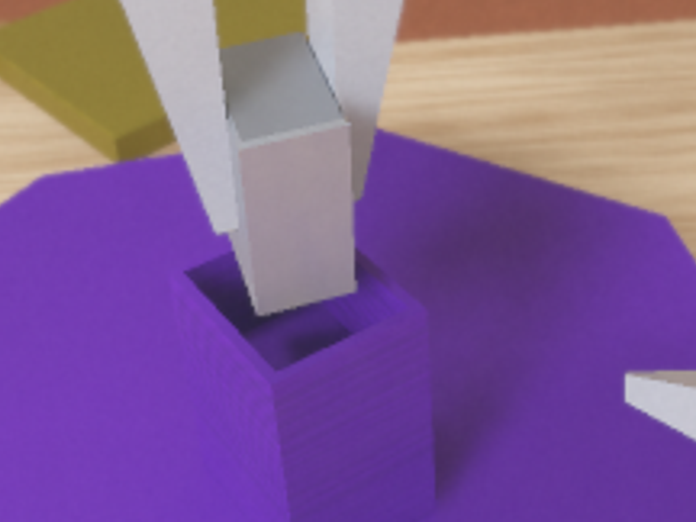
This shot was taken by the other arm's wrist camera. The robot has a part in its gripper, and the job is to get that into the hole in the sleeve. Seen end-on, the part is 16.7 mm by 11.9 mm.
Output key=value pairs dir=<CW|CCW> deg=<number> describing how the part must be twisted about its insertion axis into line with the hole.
dir=CCW deg=15.8

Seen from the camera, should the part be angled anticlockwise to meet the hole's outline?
Yes

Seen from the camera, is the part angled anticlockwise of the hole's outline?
No

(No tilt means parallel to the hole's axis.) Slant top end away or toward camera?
away
